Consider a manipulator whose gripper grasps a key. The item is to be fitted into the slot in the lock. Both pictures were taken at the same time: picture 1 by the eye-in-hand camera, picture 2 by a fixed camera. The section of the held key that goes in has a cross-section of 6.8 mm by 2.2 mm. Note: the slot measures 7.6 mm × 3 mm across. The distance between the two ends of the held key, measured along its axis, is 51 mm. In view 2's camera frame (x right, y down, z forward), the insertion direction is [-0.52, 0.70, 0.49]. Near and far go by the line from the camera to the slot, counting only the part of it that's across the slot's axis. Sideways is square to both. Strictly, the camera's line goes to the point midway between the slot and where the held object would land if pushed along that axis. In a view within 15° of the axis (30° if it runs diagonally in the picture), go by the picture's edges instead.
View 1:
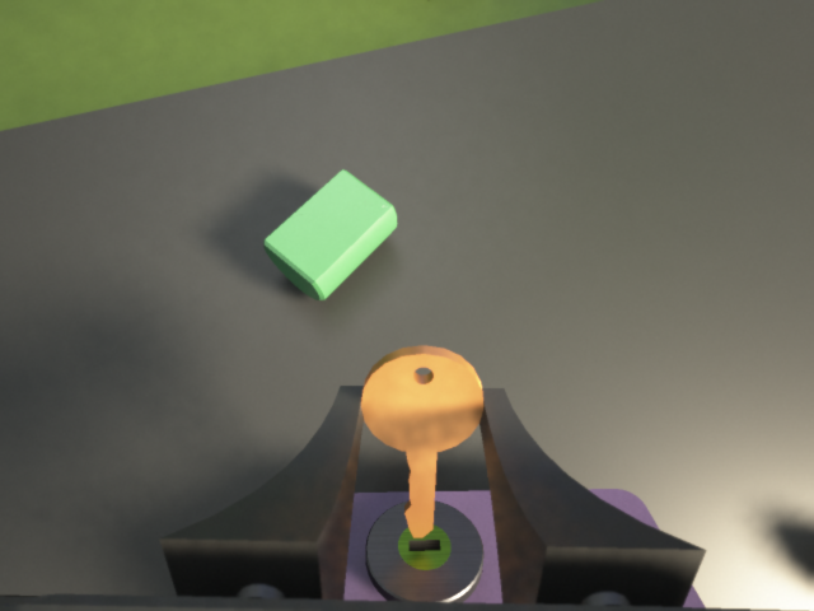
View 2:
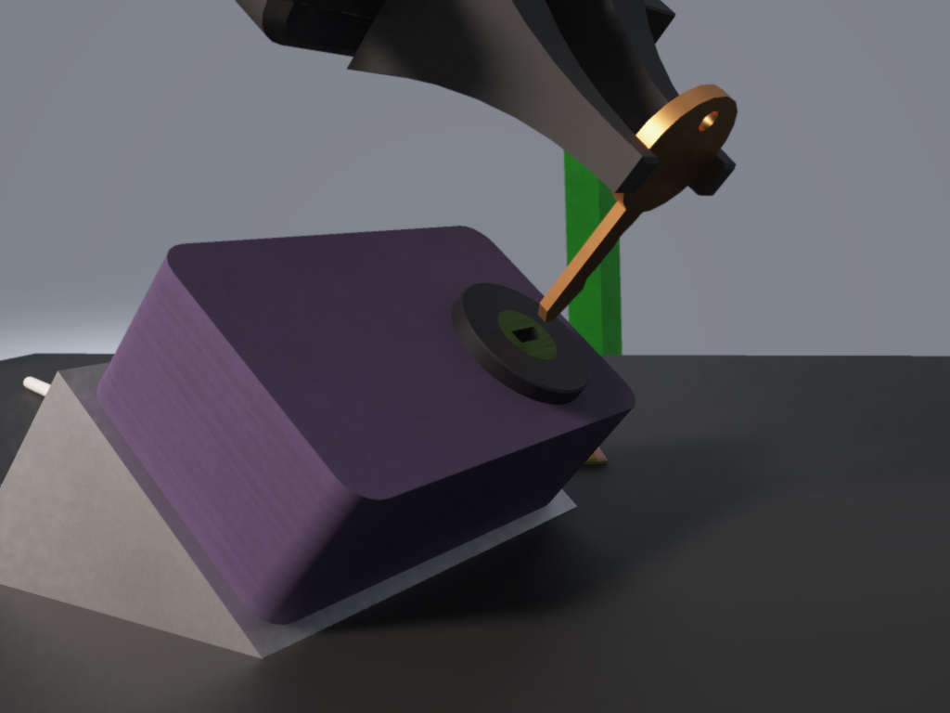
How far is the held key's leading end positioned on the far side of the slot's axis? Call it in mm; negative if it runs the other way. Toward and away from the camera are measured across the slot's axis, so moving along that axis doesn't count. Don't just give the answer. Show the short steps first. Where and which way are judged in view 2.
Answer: View 2: tip at [544, 317], slot at [527, 334]
View 1: tip at [418, 533], slot at [424, 545]
Let g be the gap along the axis, d the offset away from view 2's camera, and s the offset to the right in view 2
s ≈ 0.6 mm
In view 2 it looks 4.4 mm out along the axis: 0.89 g + 0.45 d = 4.4
In view 1 it looks -1.6 mm across the axis (right is positive): -0.9 d - 0.44 s = -1.6
Solving: g = 4.2 mm, d = 1.5 mm
Answer: 1.5

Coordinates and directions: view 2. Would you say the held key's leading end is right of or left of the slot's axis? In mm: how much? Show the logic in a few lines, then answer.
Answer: Tip at [544, 317], slot at [527, 334]
Gap along the axis ≈ 4.1 mm
Pushed straight in, it lands at [532, 333]
Its miss has a component of 3.2 px right
Scale that way ≈ 5.44 px/mm
Offset = 3.2 / 5.44 = 0.6 mm
Answer: right, 0.6 mm

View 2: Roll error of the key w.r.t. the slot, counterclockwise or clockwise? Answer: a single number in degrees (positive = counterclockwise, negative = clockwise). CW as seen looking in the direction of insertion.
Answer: -3
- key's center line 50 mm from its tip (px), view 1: [423, 353]
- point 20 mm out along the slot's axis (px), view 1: [427, 484]
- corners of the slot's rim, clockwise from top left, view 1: [408, 540], [439, 539], [440, 550], [409, 551]
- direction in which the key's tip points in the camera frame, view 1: [-0.01, 0.90, 0.44]
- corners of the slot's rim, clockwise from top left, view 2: [510, 331], [533, 326], [543, 337], [521, 343]
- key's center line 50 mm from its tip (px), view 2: [717, 95]
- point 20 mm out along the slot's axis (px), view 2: [590, 253]
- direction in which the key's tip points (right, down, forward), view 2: [-0.52, 0.70, 0.49]
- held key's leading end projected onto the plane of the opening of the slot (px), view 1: [417, 545]
